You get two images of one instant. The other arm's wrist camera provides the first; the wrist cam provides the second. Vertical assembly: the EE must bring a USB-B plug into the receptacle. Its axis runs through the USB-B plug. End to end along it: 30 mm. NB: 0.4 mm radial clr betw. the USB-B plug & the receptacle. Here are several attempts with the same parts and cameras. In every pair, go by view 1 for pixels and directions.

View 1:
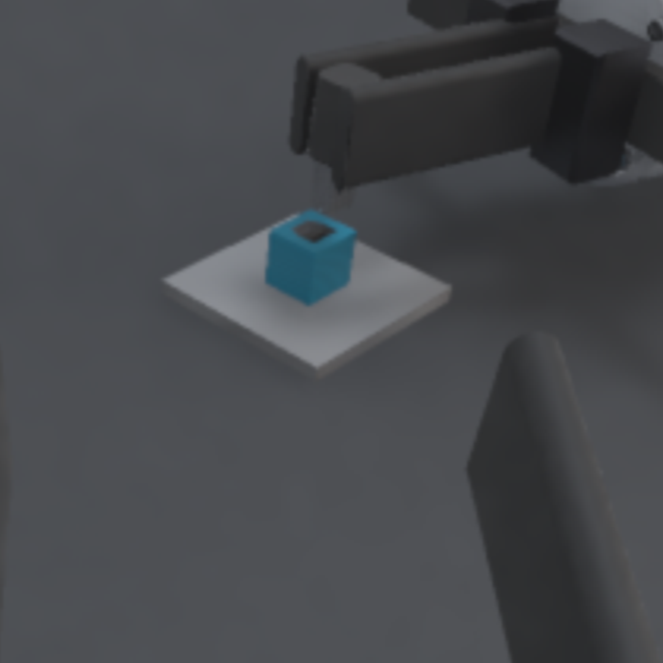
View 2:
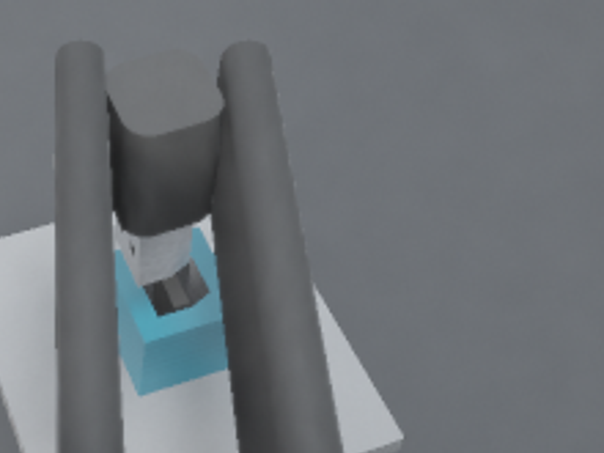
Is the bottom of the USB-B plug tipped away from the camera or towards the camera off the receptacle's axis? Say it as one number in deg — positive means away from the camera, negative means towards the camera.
1
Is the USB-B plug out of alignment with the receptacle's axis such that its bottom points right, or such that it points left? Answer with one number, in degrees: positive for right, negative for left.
-2
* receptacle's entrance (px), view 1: (313, 230)

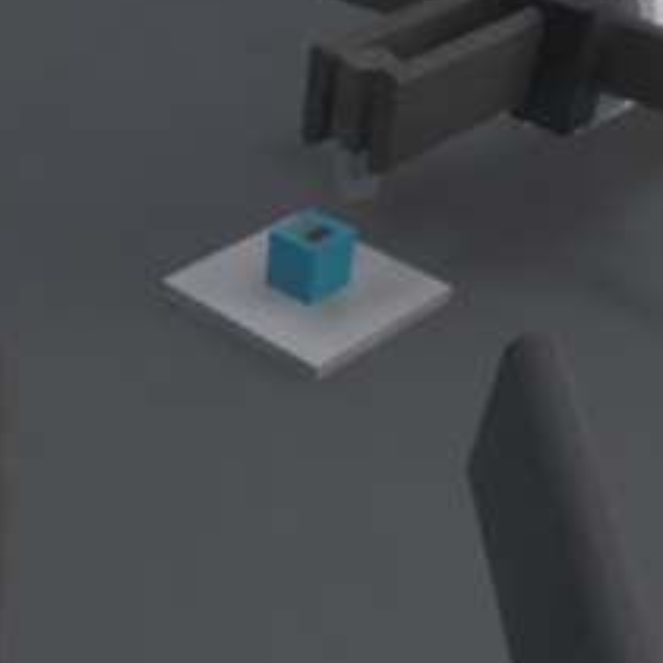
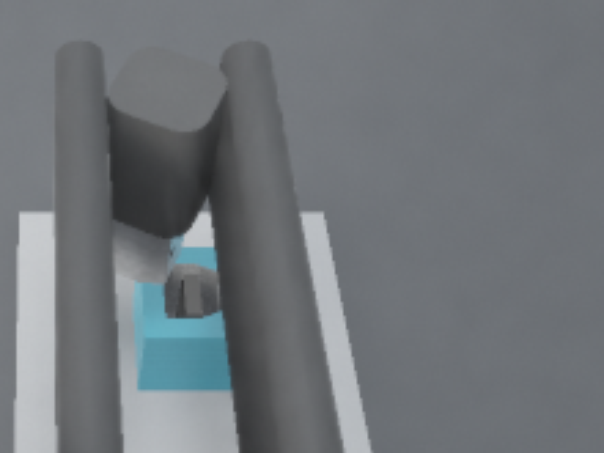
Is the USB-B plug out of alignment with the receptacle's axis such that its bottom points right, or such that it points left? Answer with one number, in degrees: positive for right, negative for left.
1
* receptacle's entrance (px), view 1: (313, 230)

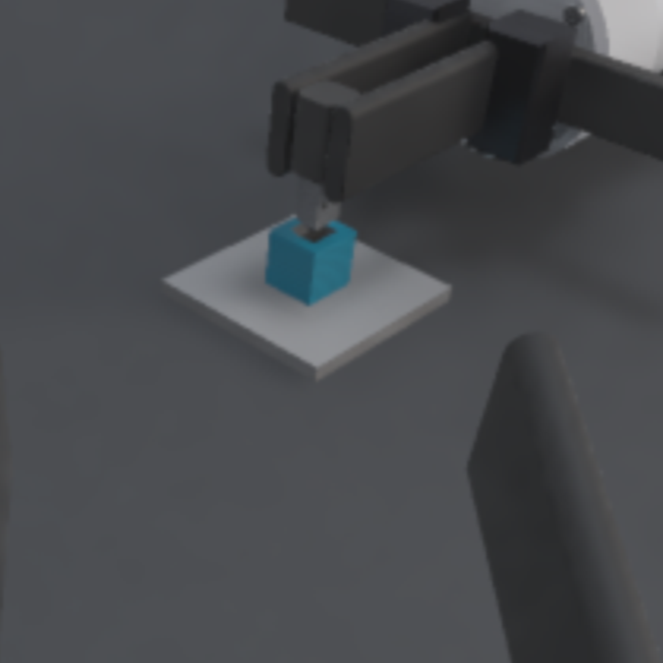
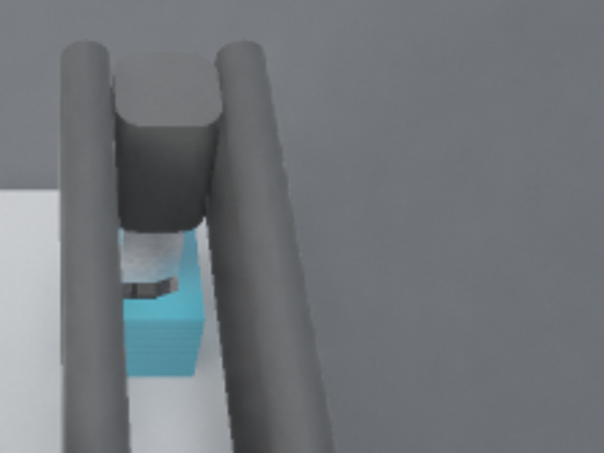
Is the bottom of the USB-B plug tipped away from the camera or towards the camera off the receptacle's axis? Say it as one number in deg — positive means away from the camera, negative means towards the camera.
0
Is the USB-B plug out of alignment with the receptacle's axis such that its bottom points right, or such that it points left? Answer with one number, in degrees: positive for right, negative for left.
0
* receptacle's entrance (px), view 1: (313, 230)

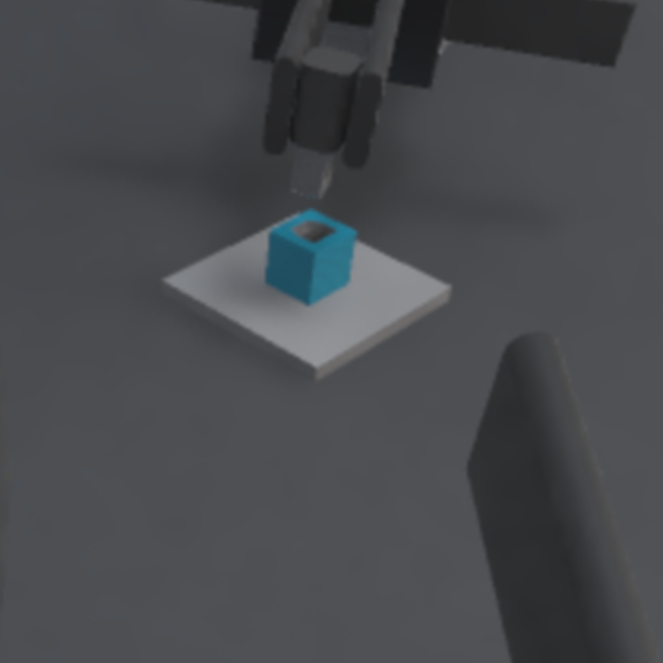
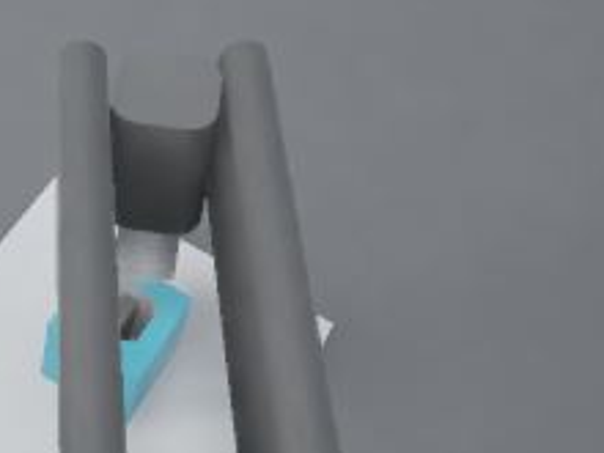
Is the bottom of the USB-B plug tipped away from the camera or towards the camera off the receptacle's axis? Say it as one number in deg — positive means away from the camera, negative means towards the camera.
3
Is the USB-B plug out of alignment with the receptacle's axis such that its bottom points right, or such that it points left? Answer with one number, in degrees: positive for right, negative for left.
-3
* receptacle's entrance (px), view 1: (313, 230)
